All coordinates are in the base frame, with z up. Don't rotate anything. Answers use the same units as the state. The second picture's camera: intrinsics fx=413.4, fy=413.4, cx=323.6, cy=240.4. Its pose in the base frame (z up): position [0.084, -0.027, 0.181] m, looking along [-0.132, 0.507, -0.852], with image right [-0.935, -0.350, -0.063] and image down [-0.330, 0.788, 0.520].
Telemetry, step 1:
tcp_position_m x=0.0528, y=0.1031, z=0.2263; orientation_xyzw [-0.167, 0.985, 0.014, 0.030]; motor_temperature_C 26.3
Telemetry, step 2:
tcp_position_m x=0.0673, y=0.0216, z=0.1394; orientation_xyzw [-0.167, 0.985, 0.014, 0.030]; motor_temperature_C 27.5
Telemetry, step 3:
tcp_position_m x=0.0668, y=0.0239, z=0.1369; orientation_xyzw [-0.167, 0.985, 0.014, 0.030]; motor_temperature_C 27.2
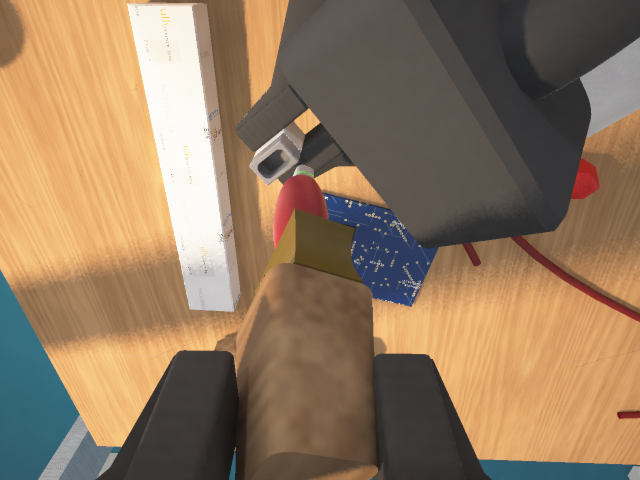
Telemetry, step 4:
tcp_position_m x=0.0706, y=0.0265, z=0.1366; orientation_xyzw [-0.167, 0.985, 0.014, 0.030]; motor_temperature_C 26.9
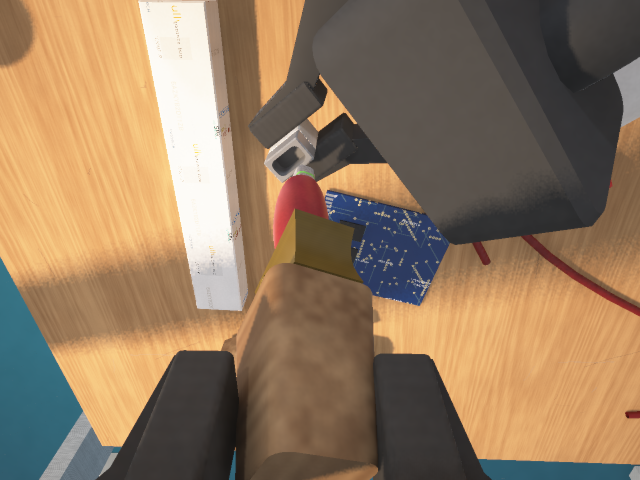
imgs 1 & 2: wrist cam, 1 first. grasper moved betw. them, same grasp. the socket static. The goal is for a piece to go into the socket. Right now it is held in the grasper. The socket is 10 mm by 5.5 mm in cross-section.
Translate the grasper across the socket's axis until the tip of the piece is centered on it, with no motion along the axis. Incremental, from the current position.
x=0.0049, y=-0.0027, z=0.0002
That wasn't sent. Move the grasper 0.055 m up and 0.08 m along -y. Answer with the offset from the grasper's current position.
x=0.0000, y=-0.0800, z=0.0550
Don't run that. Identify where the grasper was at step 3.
x=0.0668, y=0.0239, z=0.1369
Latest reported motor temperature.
26.9 C
